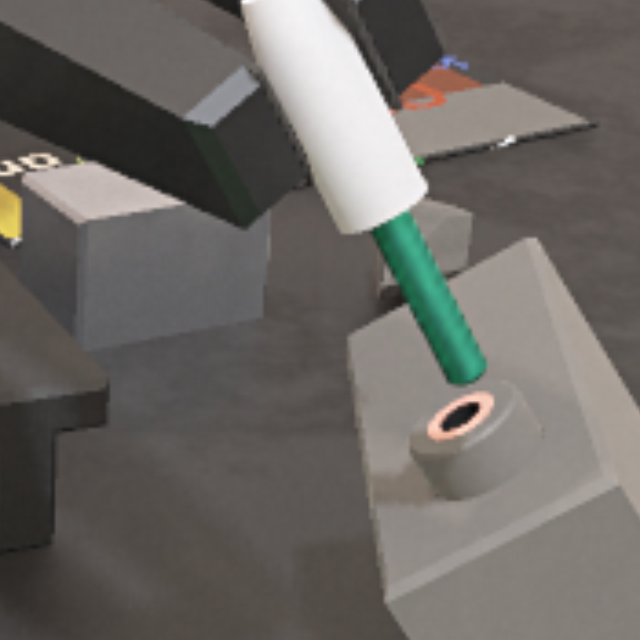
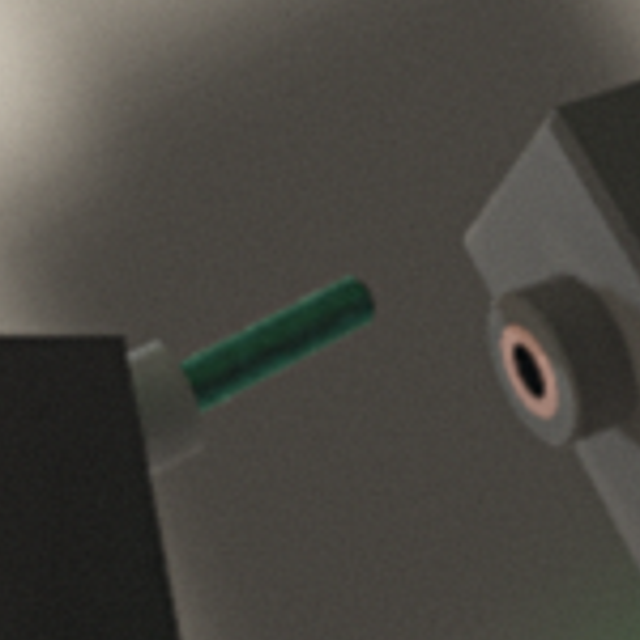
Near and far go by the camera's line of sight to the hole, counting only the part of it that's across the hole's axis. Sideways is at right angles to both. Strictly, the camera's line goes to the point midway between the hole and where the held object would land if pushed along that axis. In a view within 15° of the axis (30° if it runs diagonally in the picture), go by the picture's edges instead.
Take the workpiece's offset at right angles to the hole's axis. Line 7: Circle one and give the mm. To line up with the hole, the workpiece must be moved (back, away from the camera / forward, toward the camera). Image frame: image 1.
Back, away from the camera, 11 mm

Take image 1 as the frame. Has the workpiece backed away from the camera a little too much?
No

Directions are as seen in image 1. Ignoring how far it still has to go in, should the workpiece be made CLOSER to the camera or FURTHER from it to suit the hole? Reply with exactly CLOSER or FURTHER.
FURTHER

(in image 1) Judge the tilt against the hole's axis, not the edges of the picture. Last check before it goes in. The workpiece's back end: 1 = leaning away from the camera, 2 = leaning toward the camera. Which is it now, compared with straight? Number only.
1

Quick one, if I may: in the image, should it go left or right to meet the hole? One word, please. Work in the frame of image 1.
left

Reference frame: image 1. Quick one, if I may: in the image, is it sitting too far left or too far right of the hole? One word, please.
right

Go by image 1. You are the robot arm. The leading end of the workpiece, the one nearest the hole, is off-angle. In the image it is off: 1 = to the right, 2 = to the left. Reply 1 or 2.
2

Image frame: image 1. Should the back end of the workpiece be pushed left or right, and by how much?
Left, 4°

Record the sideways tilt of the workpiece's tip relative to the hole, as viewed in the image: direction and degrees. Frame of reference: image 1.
Left, 4°
